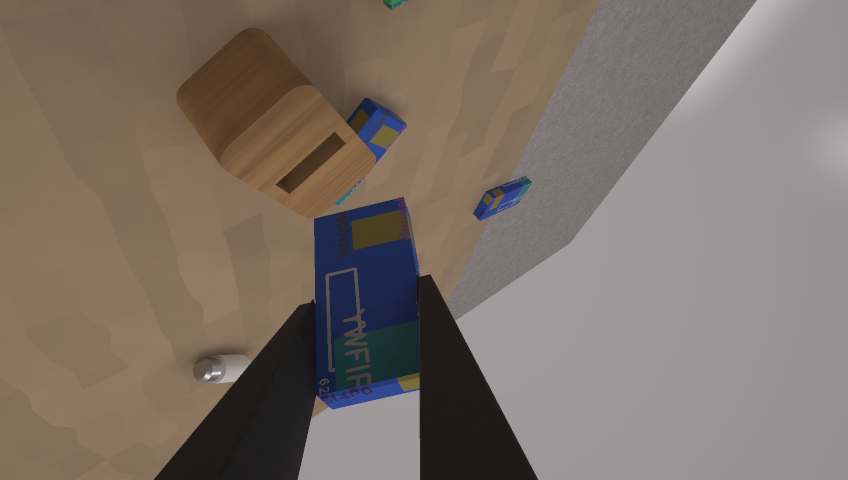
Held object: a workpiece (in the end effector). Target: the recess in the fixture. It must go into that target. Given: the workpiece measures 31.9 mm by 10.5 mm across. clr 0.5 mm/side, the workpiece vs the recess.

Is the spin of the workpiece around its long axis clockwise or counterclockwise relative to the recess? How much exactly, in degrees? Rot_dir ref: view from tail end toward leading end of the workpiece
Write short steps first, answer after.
Across its leading end, its midline runs from (322, 225) to (403, 205)
Matched to the recess, that would run from (326, 230) to (400, 199)
So it's rolled about 13° clockwise
Answer: clockwise, 13°
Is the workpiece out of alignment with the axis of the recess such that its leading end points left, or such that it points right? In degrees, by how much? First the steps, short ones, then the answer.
Leading end at (362, 215)
50 mm back along its center line: (375, 344)
If it were straight, that would be at (451, 323)
The difference has a component of 70.0 px left
At about 3.32 px/mm, that's 70.0 / 3.32 = 21.1 mm
Its tail end leans asin(21.1 / 50) = 25° that way, so its leading end points right
Answer: right, 25°
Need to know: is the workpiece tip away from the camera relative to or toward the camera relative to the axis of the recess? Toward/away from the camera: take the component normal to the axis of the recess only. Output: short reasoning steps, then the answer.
Leading end at (362, 215), recess at (311, 163)
Gap along the axis ≈ 44.1 mm
Pushed straight in, it lands at (298, 136)
Its miss has a component of 29.6 px toward the camera
Scale that way ≈ 1.57 px/mm
Offset = 29.6 / 1.57 = 18.9 mm
Answer: toward
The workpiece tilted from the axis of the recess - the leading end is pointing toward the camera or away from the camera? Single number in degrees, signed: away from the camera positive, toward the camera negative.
18
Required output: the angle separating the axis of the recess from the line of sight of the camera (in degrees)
54°
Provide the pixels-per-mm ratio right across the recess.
2.4
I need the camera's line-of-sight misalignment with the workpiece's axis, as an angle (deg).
49°
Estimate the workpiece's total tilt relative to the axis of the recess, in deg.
31°
